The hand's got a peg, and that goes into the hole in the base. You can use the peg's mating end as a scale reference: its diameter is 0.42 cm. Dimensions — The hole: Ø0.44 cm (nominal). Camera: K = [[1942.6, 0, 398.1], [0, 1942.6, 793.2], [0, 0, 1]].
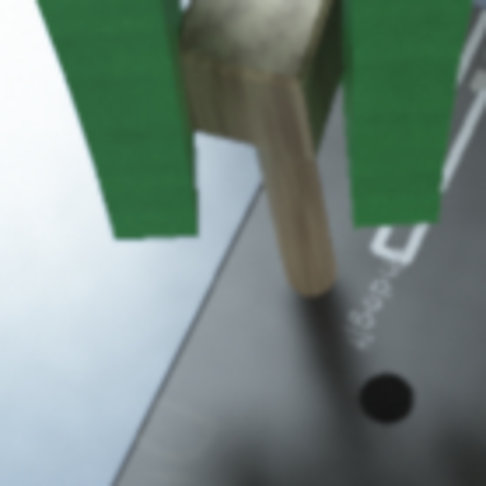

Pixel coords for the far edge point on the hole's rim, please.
(386, 372)
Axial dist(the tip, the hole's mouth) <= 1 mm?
yes
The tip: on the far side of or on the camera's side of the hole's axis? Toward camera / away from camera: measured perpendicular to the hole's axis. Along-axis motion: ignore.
far side
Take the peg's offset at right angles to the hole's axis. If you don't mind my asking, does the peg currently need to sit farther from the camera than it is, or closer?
closer
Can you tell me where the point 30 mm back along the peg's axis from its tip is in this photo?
(265, 60)
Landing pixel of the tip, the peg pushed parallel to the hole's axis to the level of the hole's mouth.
(311, 273)
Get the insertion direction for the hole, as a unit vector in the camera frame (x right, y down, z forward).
[-0.03, 0.23, 0.97]
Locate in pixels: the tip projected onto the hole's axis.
(387, 396)
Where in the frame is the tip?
(311, 271)
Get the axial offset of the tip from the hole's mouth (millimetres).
0 mm
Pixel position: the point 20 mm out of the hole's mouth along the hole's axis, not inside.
(393, 275)
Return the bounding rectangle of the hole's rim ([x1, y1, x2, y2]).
[359, 372, 414, 424]
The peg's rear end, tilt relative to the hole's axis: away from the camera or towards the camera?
towards
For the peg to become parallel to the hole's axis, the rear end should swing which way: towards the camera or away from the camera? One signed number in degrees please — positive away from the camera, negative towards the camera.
2
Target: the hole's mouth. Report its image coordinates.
(386, 398)
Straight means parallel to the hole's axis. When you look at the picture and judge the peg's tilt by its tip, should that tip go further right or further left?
The tip should go further left.
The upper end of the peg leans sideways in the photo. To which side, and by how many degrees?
Left, 5°
